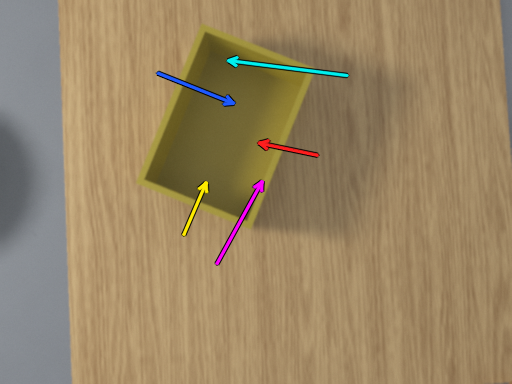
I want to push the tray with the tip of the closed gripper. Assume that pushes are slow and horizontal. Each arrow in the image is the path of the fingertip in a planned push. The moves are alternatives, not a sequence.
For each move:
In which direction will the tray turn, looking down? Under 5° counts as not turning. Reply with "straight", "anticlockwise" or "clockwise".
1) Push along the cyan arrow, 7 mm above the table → anticlockwise
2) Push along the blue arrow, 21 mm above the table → clockwise
